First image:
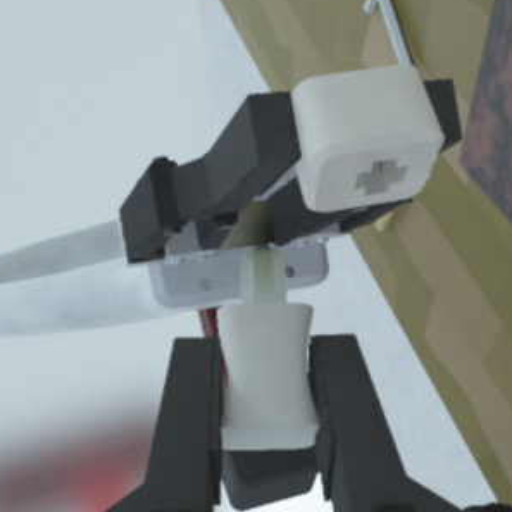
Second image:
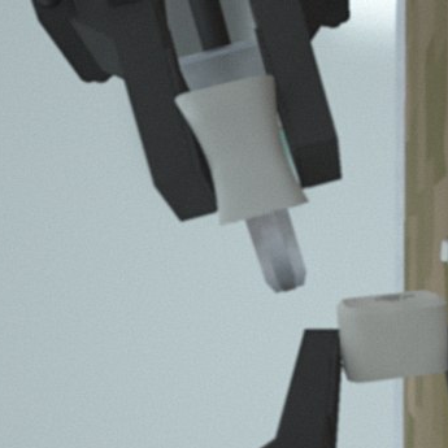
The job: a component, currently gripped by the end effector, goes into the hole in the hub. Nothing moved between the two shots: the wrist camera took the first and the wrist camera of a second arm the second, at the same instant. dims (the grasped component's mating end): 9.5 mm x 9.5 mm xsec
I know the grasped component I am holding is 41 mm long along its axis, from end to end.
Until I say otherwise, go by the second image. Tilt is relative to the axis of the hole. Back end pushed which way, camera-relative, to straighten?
Away from the camera.
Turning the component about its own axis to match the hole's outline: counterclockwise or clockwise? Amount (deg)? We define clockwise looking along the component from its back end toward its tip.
0.0°
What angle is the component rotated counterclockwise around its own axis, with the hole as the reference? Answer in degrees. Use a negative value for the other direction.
0.0
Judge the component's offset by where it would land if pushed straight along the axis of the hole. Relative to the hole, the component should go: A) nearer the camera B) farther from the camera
B
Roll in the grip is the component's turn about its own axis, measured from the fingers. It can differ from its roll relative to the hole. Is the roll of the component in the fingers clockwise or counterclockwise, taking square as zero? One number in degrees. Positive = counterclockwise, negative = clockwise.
0.0
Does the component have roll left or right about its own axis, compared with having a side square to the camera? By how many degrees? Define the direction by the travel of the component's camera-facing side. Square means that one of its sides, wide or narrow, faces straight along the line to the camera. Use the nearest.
Left, 2.7°
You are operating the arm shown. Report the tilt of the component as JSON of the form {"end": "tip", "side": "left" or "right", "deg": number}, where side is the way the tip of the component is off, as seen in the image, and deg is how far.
{"end": "tip", "side": "right", "deg": 9.6}
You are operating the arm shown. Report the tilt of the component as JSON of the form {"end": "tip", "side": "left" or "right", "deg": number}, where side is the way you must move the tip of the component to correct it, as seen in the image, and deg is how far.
{"end": "tip", "side": "left", "deg": 9.6}
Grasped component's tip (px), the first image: [261, 252]
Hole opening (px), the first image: [380, 177]
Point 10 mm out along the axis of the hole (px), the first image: [394, 217]
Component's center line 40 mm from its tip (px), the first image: [268, 434]
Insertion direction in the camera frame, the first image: [-0.20, -0.91, 0.37]
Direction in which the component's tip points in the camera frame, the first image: [-0.03, -0.94, 0.34]
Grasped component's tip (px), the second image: [290, 288]
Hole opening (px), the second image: [394, 297]
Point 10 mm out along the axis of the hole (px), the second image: [391, 259]
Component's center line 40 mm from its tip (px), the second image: [231, 102]
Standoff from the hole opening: 6.4 mm
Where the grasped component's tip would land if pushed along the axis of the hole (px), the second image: [293, 315]
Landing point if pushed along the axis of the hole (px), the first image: [255, 227]
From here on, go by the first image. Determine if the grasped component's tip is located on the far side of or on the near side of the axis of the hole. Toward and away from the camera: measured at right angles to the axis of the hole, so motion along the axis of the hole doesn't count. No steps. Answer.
Far side
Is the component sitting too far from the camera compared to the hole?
Yes
